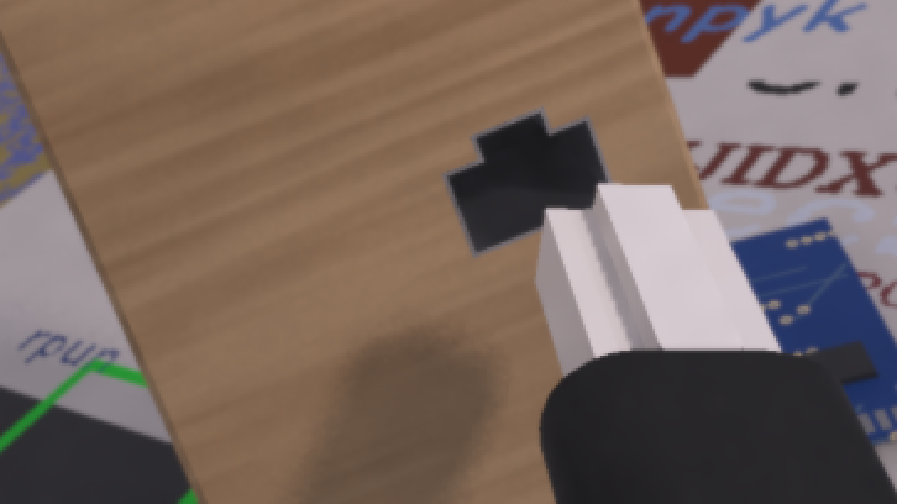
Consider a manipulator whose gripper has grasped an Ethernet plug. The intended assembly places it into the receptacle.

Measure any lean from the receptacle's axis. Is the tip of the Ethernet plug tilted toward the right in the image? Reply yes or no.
yes

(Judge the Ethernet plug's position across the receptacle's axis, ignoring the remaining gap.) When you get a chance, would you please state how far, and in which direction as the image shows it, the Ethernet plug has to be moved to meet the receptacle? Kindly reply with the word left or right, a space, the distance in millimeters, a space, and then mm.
left 0.6 mm

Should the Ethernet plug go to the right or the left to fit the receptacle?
It should go to the left.

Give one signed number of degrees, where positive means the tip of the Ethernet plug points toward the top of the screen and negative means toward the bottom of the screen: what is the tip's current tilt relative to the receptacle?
16.5

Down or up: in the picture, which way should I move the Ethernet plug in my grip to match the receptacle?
down

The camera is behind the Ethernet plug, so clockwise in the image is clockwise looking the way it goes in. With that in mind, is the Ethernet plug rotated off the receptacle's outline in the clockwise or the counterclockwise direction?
It's rotated off in the clockwise direction.
